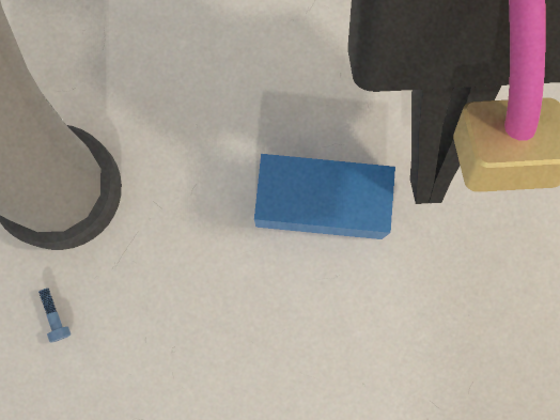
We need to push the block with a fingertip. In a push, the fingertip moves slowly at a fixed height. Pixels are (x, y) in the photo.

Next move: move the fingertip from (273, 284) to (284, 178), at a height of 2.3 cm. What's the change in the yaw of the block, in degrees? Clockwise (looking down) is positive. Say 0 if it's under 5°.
49
